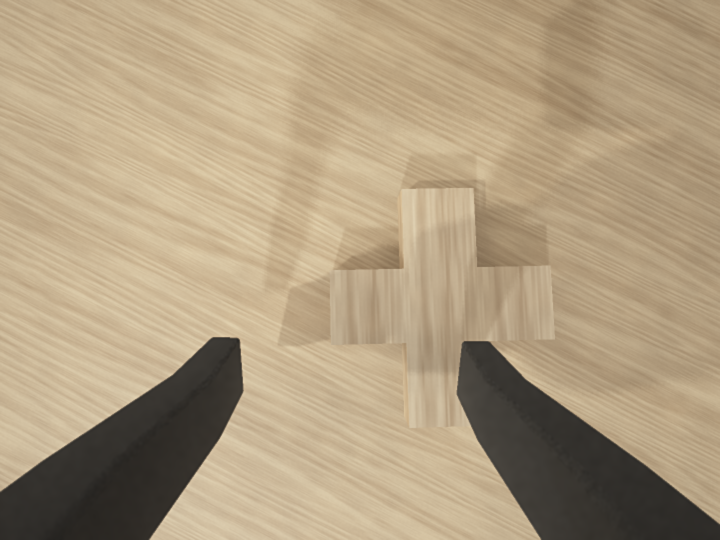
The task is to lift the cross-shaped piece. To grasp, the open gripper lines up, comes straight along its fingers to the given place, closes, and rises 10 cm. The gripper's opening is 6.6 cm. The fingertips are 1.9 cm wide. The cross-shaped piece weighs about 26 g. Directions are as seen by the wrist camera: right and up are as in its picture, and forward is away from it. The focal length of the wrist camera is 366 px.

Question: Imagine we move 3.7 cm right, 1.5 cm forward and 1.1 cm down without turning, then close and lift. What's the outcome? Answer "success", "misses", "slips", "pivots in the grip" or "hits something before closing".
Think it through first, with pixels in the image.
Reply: Open fingertips: [363, 386] and [553, 388]
Their height above the table: 1.1 cm
Way in: clear.
The fingers overlap it by 0.5 cm from their tips.
Width at the pads: 2.6 cm
Once gripped, the pads press on it about 10° from head-on.
Weight: about 26 g
Center of mass: [438, 304]
The pads can hold that.
Answer: success

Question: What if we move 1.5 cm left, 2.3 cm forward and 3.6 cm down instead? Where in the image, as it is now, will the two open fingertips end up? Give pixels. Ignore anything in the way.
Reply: [220, 449] and [401, 451]

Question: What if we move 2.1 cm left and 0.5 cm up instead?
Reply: [171, 349] and [389, 352]
